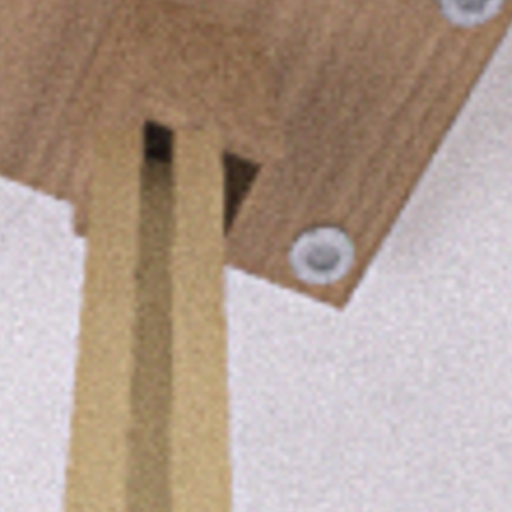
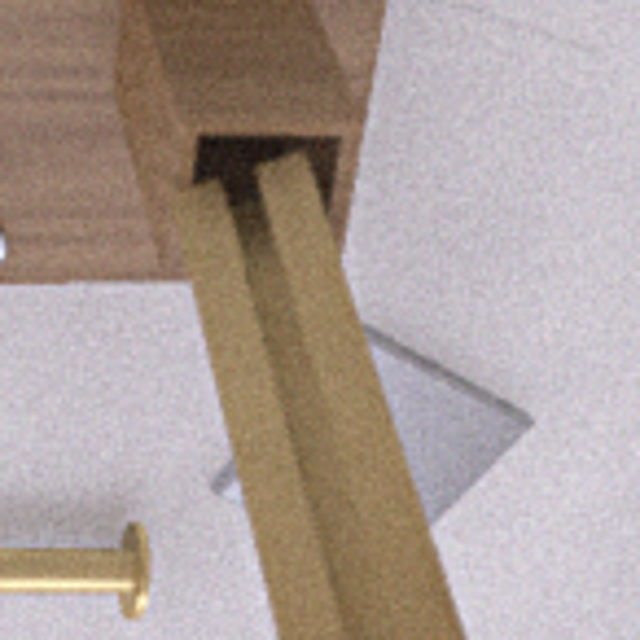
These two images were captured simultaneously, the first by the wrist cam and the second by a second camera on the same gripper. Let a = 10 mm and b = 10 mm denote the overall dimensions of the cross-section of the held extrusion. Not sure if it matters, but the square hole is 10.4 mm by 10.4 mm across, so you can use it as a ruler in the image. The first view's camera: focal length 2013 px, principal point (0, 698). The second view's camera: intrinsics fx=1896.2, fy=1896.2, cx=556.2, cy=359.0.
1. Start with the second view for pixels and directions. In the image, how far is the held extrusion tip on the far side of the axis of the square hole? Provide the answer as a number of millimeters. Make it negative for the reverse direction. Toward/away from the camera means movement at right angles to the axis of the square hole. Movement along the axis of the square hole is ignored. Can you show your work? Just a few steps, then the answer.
The second view: tip at (255, 224), square hole at (262, 195)
The first view: tip at (156, 187), square hole at (177, 197)
Let g be the gap along the axis, d the offset away from the second view's camera, and s the offset to the right in the second view
s ≈ -1.1 mm
In the second view it looks 1.8 mm out along the axis: 0.59 g + 0.8 d + 0.01 s = 1.8
In the first view it looks -1.7 mm across the axis (right is positive): -0.99 d - 0.14 s = -1.7
Solving: g = 0.5 mm, d = 1.9 mm
So: 1.9

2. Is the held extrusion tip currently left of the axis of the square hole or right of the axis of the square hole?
Left

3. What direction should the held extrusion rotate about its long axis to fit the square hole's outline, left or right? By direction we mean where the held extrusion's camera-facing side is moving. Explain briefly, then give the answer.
Across its tip, its midline runs from (189, 245) to (321, 202)
Matched to the square hole, that would run from (186, 224) to (322, 223)
So it's rolled about 23° left
So: Right

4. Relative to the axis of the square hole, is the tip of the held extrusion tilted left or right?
Right

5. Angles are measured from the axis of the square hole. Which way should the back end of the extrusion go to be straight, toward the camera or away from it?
Toward the camera, by 3°.

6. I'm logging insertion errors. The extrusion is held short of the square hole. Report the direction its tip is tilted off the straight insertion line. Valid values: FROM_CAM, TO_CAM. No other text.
TO_CAM
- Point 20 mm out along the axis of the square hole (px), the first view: (188, 317)
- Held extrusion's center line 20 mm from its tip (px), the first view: (152, 300)
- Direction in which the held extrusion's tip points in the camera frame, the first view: [0.07, -0.62, 0.78]
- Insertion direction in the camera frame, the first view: [0.03, -0.64, 0.76]
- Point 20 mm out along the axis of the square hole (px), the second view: (323, 370)
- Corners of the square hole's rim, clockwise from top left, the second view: (197, 133), (342, 135), (322, 253), (183, 255)
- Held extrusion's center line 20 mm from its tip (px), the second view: (310, 412)
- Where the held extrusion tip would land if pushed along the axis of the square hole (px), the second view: (253, 219)
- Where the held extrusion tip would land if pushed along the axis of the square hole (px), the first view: (156, 184)
